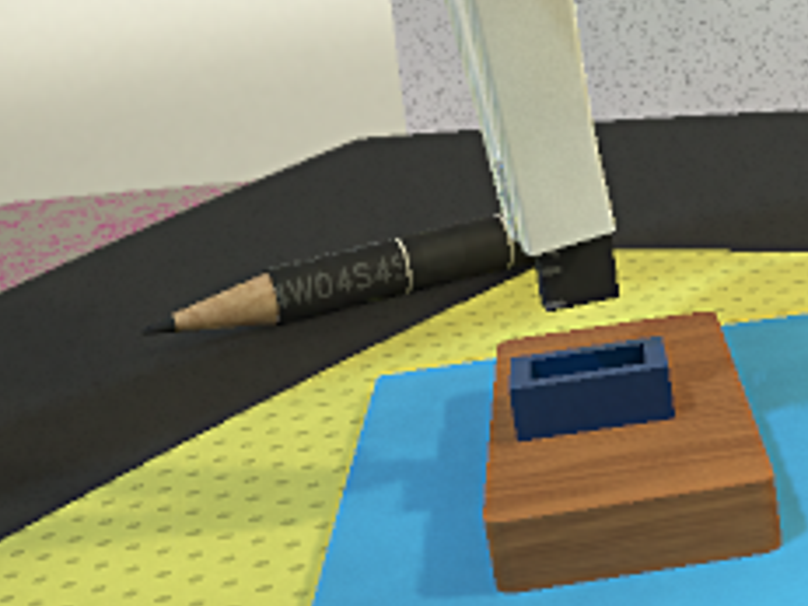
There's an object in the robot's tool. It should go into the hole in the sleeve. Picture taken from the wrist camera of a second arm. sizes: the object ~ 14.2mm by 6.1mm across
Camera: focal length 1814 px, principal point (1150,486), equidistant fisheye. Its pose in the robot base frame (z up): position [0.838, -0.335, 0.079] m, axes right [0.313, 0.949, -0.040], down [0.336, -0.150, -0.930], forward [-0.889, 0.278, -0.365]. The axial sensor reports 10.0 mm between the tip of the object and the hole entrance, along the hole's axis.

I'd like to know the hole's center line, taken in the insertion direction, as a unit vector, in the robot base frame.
[0.00, 0.00, -1.00]
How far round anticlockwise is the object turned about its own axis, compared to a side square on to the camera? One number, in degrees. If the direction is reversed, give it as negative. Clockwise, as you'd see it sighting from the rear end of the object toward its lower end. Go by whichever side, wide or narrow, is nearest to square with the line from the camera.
10
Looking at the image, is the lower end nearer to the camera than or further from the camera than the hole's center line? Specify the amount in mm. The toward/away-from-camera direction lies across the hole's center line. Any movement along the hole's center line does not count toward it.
Unclear from this view: somewhere between 2.0 mm further and 13.0 mm further. A closer look or another angle would help.
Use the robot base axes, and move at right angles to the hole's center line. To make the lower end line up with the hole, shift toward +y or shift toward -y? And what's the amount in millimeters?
0.1 mm -y
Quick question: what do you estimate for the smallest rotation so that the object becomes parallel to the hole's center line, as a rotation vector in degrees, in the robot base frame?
[0, -1, 0]
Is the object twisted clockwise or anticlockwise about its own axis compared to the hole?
Anticlockwise
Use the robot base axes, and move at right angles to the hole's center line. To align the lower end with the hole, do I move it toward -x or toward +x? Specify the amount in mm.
Unclear from this view: probably between 2.0 mm -x and 9.0 mm +x. A closer look or another angle would help.
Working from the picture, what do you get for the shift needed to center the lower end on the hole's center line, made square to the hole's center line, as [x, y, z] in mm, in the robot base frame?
[6.1, -0.1, 0.0]
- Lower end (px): (580,301)
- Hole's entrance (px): (587,361)
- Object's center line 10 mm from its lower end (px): (573,250)
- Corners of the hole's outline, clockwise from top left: (530,360), (642,343), (646,363), (530,380)
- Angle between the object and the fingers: 6°
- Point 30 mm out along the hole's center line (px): (566,204)
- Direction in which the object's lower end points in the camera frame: [0.04, 0.92, 0.39]
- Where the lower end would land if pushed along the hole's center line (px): (587,352)
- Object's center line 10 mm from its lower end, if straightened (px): (573,250)
